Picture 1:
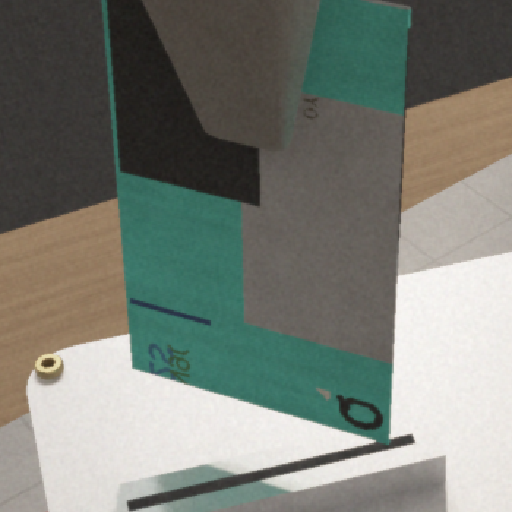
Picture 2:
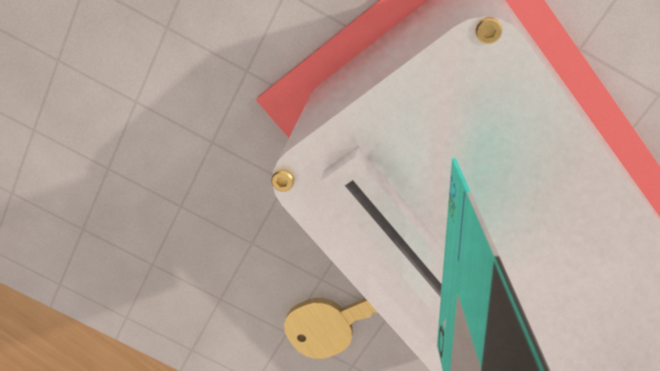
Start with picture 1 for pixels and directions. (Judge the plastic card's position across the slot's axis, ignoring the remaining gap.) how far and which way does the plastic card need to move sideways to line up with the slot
2 mm right
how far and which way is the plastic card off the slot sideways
2 mm left
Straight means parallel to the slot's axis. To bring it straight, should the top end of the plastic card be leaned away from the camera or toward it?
Lean it 6.7 degrees toward the camera.
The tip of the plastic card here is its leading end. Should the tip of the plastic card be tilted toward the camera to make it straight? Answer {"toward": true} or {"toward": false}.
{"toward": false}
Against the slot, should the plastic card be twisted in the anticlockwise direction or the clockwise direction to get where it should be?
anticlockwise
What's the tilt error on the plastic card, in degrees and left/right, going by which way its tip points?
3.9° left
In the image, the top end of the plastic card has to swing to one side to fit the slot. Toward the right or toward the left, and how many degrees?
Toward the left, 3.9°
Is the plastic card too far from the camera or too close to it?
Too far from the camera, by 10 mm.
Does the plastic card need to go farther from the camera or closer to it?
Closer to the camera, by 10 mm.
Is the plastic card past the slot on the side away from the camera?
Yes
